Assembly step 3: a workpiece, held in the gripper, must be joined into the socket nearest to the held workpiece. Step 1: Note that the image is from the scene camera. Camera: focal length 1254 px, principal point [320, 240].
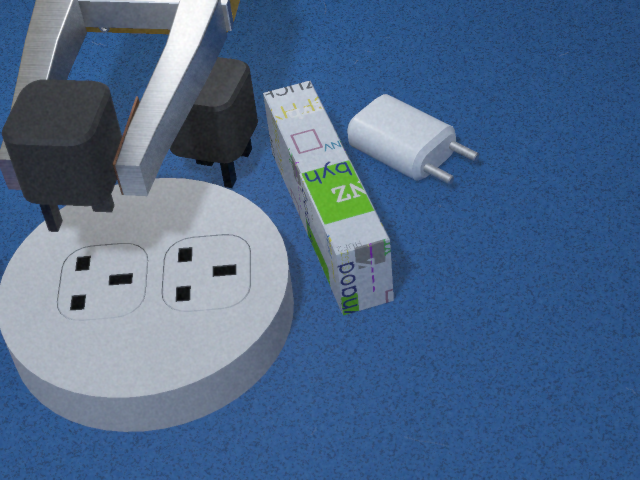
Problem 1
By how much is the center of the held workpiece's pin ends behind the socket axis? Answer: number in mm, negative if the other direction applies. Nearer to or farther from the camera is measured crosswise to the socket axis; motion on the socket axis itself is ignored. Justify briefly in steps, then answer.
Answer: Lower end at [86, 208], socket at [103, 280]
Gap along the axis ≈ 34.8 mm
Pushed straight in, it lands at [104, 266]
Its miss has a component of 13.1 px away from the viewer
Scale that way ≈ 1.69 px/mm
Offset = 13.1 / 1.69 = 7.8 mm
Answer: 7.8
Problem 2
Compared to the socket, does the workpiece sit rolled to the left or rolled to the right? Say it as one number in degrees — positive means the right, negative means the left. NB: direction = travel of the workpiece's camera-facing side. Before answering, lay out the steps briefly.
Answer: Across its lower end, its midline runs from [59, 207] to [113, 209]
Matched to the socket, that would run from [58, 211] to [114, 206]
So it's rolled about 11° to the left
Answer: -11
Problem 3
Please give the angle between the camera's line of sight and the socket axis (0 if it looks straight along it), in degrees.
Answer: 44°
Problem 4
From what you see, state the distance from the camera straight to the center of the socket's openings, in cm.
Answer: 53.4 cm
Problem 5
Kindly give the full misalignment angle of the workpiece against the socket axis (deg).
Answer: 0°
